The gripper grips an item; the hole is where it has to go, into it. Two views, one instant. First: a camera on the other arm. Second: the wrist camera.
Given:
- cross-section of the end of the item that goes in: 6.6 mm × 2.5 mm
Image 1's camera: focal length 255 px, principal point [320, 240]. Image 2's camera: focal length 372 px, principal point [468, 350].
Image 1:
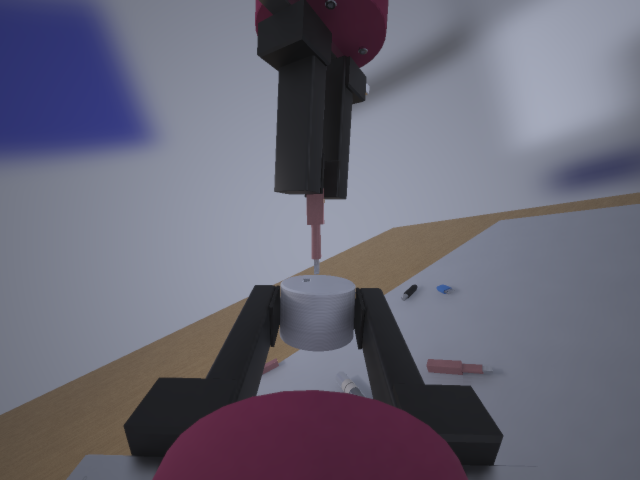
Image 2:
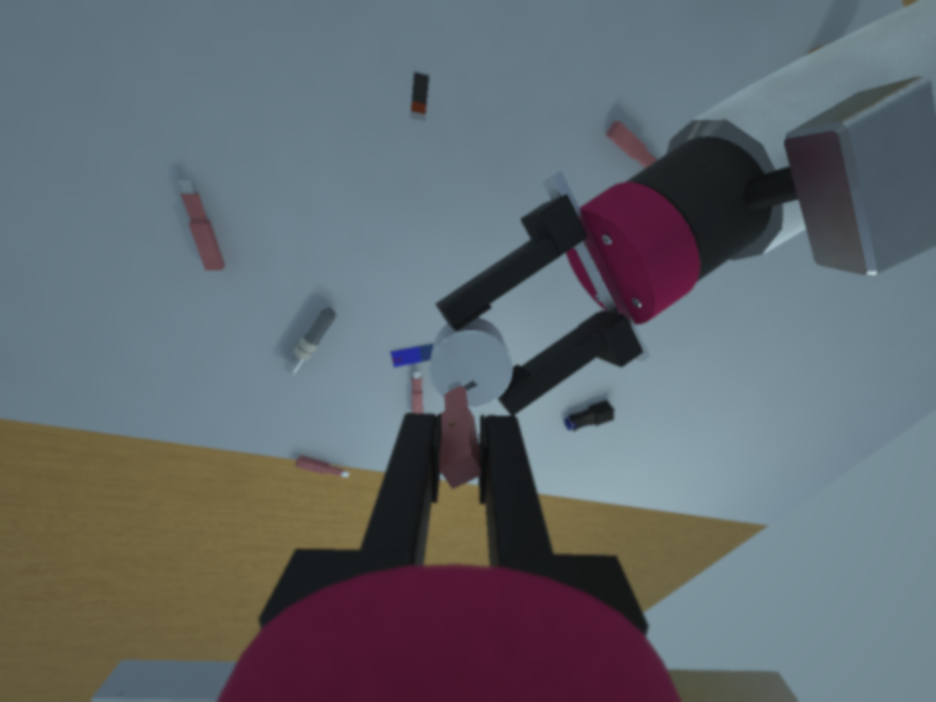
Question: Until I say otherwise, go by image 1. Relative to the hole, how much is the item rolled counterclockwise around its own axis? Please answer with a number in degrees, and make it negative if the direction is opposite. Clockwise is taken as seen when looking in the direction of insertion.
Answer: -3.9

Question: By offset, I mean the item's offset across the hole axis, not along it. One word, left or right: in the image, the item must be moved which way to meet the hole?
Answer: left

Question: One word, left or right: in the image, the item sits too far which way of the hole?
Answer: right

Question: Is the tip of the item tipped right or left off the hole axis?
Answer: right

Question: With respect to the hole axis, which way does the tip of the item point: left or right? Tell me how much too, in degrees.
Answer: 2.6 degrees right

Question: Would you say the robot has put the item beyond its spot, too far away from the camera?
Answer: Yes

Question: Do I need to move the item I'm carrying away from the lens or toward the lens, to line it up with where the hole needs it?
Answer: I need to move it toward the lens.

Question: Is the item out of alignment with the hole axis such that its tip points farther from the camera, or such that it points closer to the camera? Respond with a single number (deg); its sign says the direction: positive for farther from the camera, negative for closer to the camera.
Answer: 1.2
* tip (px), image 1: [316, 273]
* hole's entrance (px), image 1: [306, 280]
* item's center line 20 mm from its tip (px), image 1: [316, 237]
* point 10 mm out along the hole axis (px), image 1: [307, 261]
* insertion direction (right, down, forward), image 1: [-0.03, 1.00, 0.08]
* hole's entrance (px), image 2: [469, 386]
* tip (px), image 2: [454, 385]
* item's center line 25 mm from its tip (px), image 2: [456, 412]
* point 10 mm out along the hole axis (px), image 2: [469, 395]
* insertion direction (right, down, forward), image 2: [-0.03, -0.33, 0.94]
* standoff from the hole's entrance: 3.0 mm
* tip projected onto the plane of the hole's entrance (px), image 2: [454, 382]
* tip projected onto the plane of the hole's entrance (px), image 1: [316, 278]

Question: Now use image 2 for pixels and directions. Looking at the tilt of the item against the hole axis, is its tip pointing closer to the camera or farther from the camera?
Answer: closer

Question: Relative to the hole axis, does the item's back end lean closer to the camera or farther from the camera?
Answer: farther
